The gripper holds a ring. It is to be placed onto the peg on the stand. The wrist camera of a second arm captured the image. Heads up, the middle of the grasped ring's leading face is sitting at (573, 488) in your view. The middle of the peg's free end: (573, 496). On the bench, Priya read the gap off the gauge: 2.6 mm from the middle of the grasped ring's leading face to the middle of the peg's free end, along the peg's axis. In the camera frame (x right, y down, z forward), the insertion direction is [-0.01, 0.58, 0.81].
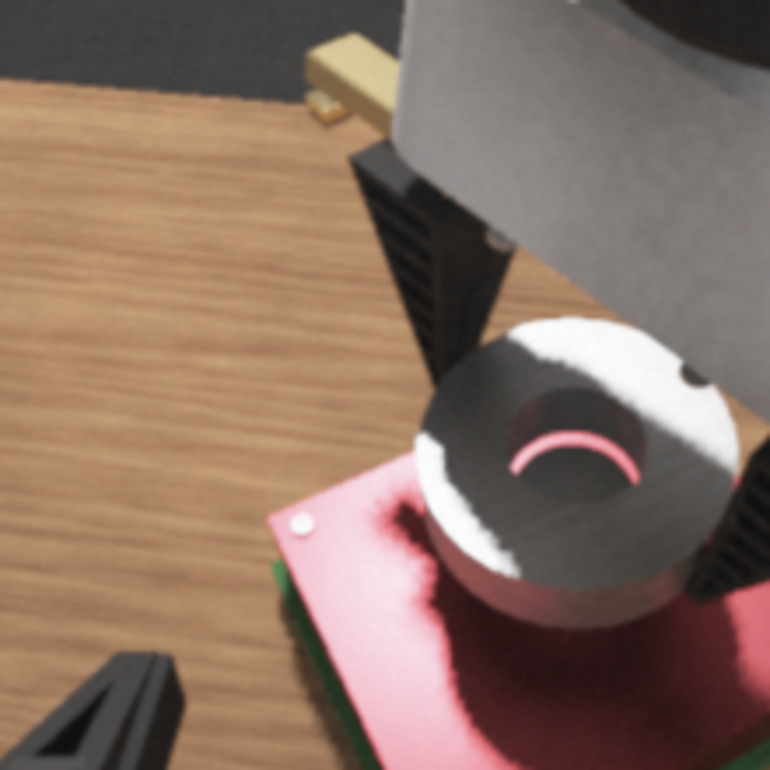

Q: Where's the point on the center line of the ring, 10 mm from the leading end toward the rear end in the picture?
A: (576, 458)
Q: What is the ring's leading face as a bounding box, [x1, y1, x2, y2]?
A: [423, 369, 723, 628]
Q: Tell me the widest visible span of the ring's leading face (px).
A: 300 px
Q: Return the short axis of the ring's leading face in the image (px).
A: 257 px
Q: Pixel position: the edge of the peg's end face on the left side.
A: (509, 490)
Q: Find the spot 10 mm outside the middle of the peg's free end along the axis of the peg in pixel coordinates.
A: (576, 467)
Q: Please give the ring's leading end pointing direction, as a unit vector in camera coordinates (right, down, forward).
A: [-0.01, 0.58, 0.81]
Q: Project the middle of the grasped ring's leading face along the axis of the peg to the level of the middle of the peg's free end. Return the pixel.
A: (572, 496)
